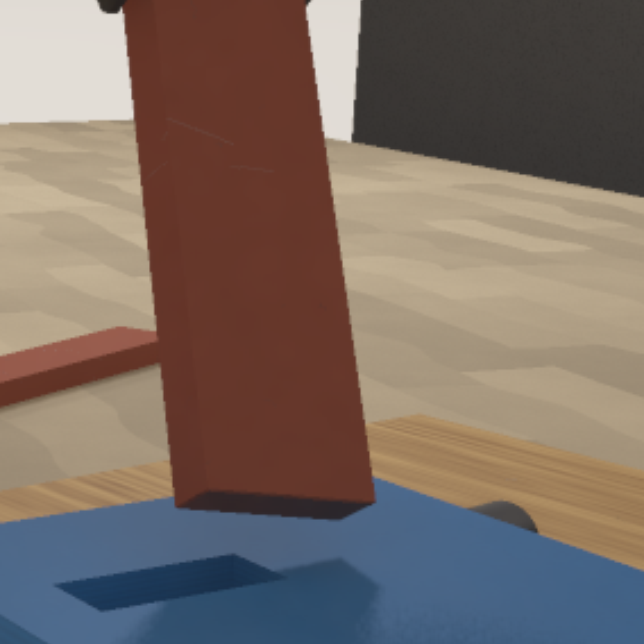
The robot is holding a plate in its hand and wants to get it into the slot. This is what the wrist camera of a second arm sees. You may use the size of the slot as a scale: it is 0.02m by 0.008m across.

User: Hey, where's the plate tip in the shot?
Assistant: (276, 506)

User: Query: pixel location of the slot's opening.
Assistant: (170, 581)

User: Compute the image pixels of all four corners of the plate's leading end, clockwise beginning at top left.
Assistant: (175, 509), (208, 490), (376, 503), (339, 521)

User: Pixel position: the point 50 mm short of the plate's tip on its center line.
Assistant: (217, 31)

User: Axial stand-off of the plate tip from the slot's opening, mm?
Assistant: 5.5 mm

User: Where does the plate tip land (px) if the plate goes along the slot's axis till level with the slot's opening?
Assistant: (272, 563)

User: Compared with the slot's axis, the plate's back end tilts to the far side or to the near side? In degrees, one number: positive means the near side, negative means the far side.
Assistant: -33

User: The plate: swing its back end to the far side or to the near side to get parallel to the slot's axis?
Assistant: near side

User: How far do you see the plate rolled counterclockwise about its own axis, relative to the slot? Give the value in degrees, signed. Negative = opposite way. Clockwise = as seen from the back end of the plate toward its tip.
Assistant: -5

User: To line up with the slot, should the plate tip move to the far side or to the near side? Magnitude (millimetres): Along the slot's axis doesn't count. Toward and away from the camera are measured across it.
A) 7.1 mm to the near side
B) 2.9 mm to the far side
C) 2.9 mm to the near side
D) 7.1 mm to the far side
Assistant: A

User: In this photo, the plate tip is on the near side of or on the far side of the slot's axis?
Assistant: far side

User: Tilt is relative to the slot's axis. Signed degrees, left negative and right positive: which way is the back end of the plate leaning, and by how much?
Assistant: -9°
